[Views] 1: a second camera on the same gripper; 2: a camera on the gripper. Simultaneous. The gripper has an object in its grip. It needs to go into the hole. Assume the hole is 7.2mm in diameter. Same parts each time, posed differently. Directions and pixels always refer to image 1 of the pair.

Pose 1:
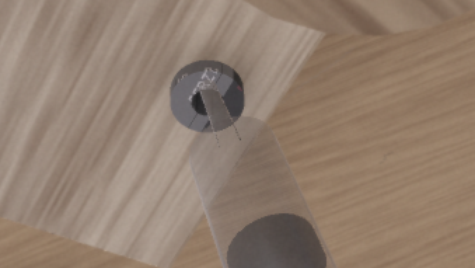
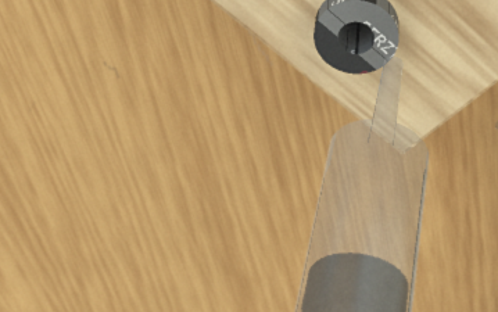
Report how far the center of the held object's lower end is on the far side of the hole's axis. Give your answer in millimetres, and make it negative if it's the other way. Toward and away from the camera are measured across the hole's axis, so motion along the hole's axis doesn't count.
-7.6
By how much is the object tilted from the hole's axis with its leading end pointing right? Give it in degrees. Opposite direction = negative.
-12
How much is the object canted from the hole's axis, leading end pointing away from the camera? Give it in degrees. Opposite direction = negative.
-3
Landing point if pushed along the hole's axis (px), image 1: (207, 73)

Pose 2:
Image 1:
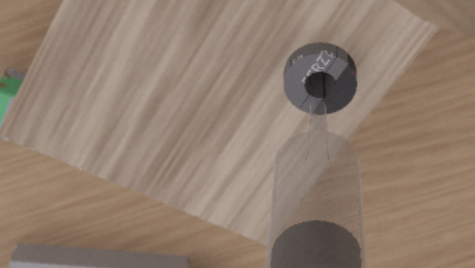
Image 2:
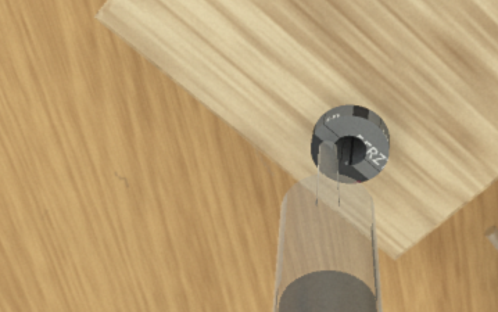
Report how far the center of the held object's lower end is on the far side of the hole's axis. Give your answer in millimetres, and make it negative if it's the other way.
4.7
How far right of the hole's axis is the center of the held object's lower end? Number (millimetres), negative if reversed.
-0.6
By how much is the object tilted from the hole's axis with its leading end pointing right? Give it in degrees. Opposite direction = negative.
0
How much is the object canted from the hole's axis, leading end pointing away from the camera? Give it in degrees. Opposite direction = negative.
4
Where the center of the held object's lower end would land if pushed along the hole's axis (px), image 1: (318, 102)

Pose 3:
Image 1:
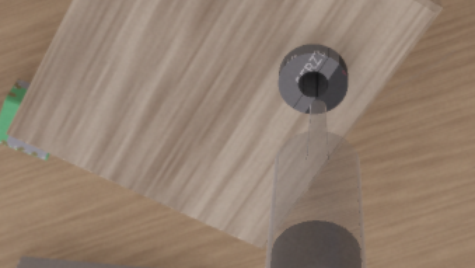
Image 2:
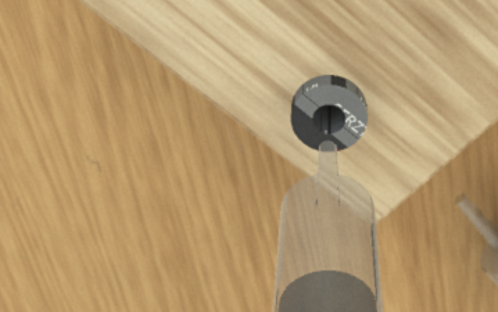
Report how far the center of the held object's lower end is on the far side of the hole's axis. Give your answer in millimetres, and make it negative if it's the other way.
0.0
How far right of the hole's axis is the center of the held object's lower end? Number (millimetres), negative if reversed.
1.2
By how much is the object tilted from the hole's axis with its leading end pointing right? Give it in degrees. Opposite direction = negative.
0
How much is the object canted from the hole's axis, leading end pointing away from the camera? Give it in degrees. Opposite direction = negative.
0
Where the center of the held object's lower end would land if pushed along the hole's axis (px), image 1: (318, 84)

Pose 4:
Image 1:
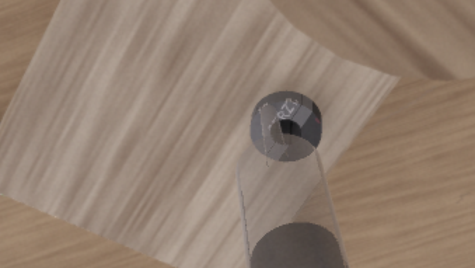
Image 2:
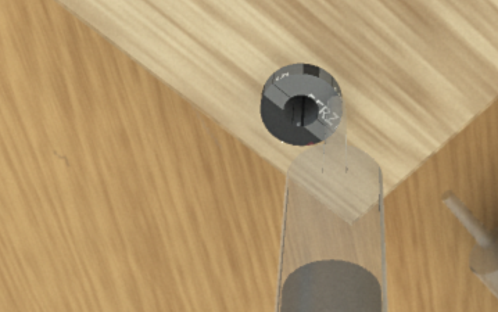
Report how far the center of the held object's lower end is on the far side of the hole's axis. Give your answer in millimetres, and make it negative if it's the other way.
-6.0
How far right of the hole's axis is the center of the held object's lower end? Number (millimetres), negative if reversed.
-4.4
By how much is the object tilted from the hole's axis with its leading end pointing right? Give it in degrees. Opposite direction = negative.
-9
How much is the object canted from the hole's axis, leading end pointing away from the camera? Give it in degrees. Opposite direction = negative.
1
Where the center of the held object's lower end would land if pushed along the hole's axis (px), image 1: (268, 108)

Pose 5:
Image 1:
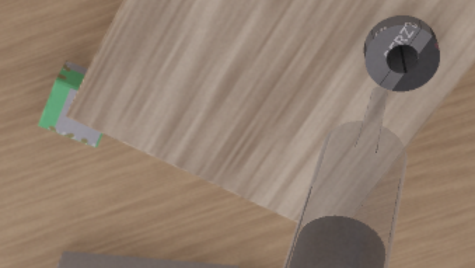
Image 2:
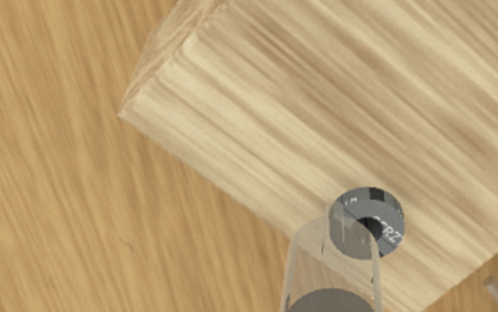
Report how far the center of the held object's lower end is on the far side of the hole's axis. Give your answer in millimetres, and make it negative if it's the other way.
7.2
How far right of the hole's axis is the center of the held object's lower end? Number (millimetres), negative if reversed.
-6.2
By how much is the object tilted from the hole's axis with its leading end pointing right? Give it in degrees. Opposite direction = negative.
12
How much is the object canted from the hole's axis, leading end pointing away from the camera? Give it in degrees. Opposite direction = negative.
-1
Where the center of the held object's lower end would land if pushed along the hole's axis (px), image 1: (379, 91)
